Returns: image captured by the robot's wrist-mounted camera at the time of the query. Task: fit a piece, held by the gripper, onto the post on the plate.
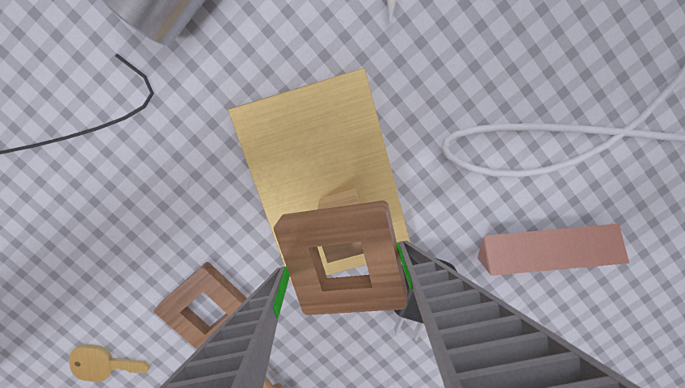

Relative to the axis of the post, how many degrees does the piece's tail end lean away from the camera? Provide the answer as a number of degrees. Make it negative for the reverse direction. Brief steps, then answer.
Leading end at (344, 255)
10 mm back along its center line: (340, 269)
If it were straight, that would be at (344, 265)
The difference has a component of 3.7 px away from the camera
At about 2.31 px/mm, that's 3.7 / 2.31 = 1.6 mm
Its tail end leans asin(1.6 / 10) = 9° that way, so its leading end points towards the camera
=> 9

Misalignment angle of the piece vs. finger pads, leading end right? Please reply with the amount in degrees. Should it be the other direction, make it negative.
13

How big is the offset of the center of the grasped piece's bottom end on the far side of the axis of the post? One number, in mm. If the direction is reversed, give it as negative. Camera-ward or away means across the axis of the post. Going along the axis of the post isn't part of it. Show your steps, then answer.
Leading end at (344, 255), post at (342, 237)
Gap along the axis ≈ 19.7 mm
Pushed straight on, it lands at (344, 237)
Its miss has a component of 0.7 px towards the camera
Scale that way ≈ 1.99 px/mm
Offset = 0.7 / 1.99 = 0.4 mm
=> -0.4

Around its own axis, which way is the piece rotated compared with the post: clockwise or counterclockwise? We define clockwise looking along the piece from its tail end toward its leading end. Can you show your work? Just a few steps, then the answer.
Across its leading end, its midline runs from (295, 260) to (398, 249)
Matched to the post, that would run from (295, 262) to (397, 247)
So it's rolled about 3° clockwise
=> Clockwise

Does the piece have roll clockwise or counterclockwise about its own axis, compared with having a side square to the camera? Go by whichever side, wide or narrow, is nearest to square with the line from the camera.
Counterclockwise

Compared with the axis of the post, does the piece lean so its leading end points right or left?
Right

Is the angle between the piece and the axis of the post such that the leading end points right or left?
Right
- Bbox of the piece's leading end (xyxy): [279, 199, 408, 301]
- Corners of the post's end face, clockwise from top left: (314, 223), (357, 211), (369, 251), (327, 263)
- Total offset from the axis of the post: 1.1 mm
